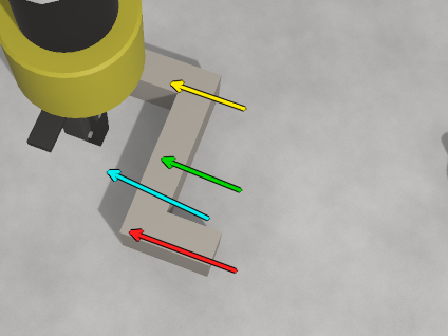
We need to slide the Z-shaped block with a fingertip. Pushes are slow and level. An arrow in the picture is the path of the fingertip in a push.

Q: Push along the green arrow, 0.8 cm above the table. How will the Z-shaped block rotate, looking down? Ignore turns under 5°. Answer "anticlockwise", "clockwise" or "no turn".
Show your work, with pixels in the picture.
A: The push goes from (239, 190) to (163, 159).
In the picture, it goes mostly left.
The center of mass is at (172, 159). Projected to the push's height, it's at (172, 164).
The push's line passes through the center of mass.
Pushing left, through the center of mass, slides it with almost no turn.
Answer: no turn
